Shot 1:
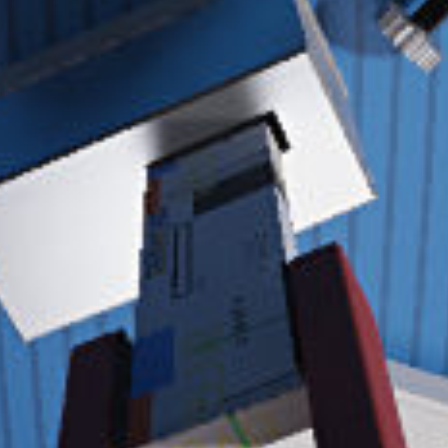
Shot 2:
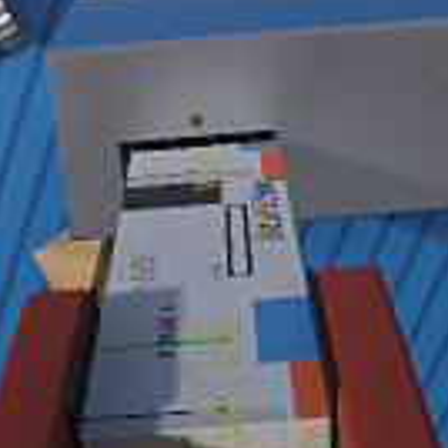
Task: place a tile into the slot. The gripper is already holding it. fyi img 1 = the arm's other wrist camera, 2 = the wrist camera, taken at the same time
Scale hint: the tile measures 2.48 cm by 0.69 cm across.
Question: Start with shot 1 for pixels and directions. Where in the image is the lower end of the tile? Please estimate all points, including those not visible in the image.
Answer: (212, 162)
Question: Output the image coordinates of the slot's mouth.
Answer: (218, 157)
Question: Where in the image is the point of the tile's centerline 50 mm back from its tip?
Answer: (219, 292)
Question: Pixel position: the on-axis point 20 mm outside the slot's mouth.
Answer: (220, 202)
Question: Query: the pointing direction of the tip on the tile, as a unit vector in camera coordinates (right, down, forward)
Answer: [-0.01, -0.30, 0.95]
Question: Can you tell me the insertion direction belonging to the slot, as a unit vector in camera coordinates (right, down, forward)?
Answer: [-0.01, -0.30, 0.96]
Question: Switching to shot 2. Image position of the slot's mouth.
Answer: (199, 161)
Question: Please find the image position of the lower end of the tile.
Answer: (206, 165)
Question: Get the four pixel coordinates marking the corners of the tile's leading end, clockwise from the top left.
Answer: (131, 152), (277, 140), (280, 178), (136, 190)
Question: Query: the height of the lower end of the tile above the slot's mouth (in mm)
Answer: 2 mm
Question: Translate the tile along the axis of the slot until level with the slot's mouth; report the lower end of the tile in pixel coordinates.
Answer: (206, 161)
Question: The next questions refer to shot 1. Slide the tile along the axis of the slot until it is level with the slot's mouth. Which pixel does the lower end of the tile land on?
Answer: (212, 159)
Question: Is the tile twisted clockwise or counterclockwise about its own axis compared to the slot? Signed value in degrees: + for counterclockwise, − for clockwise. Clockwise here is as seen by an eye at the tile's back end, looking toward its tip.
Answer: 0
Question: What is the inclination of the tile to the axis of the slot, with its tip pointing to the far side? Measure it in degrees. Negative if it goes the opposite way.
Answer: 0
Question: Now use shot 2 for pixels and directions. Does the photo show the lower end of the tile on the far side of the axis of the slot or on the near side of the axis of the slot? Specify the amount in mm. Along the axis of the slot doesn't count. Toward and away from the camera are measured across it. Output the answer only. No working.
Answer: 0 mm
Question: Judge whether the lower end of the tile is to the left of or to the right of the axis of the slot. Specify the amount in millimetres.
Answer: right, 1 mm
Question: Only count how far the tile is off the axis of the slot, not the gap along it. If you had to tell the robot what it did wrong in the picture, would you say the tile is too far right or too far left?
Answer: I'd say it's too far right.
